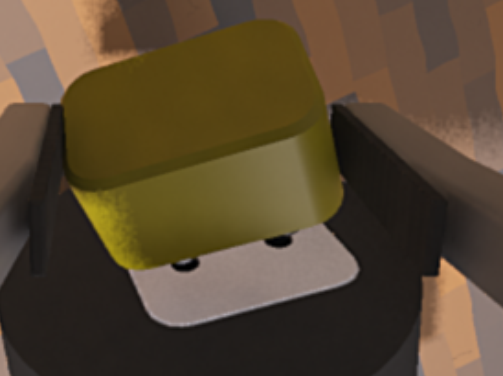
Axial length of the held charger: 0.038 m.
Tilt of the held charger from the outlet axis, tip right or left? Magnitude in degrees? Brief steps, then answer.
Tip at (235, 240)
30 mm back along its center line: (193, 129)
If it were straight, that would be at (227, 83)
The difference has a component of 35.5 px left
At about 6.6 px/mm, that's 35.5 / 6.6 = 5.4 mm
Its tail end leans asin(5.4 / 30) = 10° that way, so its tip points right
Final answer: right, 10°

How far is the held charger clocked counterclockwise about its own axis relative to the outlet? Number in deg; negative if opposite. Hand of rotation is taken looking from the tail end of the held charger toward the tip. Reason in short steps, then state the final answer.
Across its tip, its midline runs from (172, 257) to (301, 222)
Matched to the outlet, that would run from (176, 269) to (295, 210)
So it's rolled about 13° clockwise
Final answer: -13

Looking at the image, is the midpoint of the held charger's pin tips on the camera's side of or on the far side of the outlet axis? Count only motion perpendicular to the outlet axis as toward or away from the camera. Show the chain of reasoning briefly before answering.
Tip at (235, 240), outlet at (232, 251)
Gap along the axis ≈ 9.7 mm
Pushed straight in, it lands at (238, 284)
Its miss has a component of 33.8 px towards the camera
Scale that way ≈ 3.44 px/mm
Offset = 33.8 / 3.44 = 9.8 mm
Final answer: camera's side

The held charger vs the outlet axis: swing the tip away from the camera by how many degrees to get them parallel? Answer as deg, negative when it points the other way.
-21

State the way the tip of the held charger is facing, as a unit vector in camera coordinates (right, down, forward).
[0.32, 0.69, 0.65]
